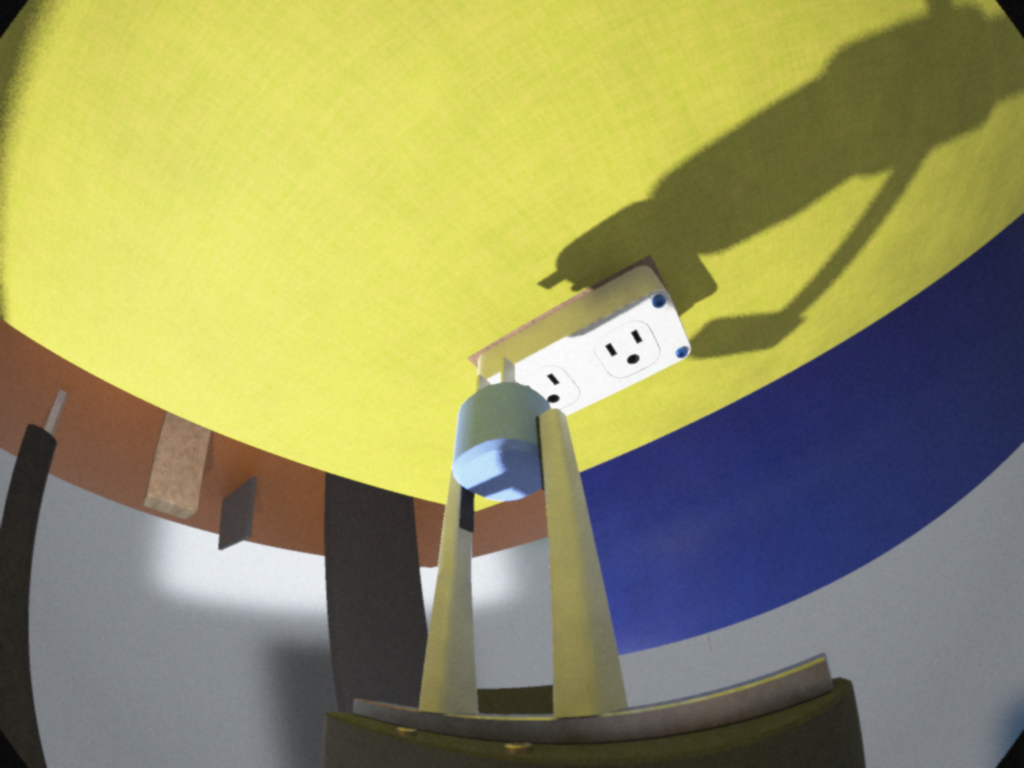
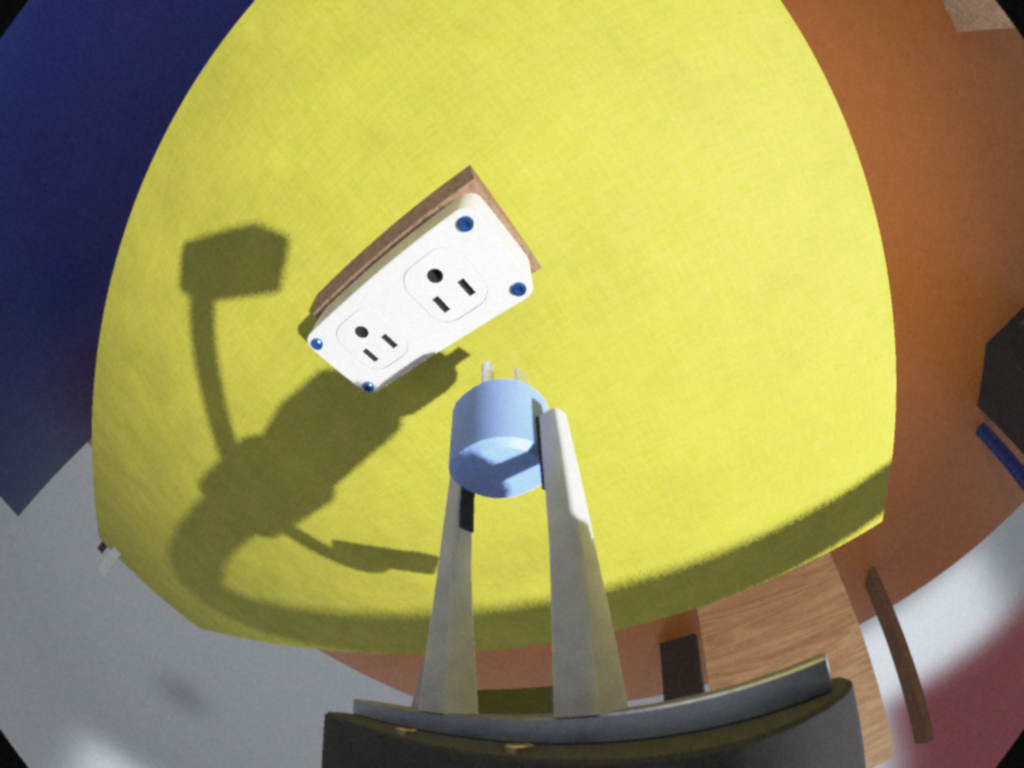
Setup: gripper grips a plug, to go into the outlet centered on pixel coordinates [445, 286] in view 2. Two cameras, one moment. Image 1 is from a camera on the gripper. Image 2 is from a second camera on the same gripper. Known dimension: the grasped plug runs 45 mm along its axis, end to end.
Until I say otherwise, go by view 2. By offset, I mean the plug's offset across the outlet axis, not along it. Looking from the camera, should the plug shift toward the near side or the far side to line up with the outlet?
Near side
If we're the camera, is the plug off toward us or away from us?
away from us
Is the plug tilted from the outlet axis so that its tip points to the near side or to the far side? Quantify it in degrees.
0 degrees
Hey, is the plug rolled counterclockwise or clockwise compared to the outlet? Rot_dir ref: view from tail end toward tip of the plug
counterclockwise
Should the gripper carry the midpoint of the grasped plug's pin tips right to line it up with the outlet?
no
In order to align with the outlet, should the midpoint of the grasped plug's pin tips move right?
no
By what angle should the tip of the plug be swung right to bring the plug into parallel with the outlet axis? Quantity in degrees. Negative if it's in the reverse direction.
1
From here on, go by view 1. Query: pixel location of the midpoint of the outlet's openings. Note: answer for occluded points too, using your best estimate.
[547, 391]
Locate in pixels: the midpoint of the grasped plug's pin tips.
[505, 377]
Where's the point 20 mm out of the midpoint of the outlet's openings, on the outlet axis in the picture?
[551, 423]
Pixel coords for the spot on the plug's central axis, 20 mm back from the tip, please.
[505, 416]
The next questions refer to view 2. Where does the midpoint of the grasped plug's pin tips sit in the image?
[499, 373]
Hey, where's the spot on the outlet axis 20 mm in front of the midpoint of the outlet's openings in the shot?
[438, 315]
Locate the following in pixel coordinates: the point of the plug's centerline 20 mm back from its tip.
[500, 412]
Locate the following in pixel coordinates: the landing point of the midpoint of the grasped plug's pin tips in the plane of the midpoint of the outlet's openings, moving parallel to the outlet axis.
[498, 342]
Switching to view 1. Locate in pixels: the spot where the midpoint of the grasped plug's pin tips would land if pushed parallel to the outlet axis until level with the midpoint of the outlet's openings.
[504, 346]
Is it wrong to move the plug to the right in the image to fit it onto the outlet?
No
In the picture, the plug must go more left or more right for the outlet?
More right
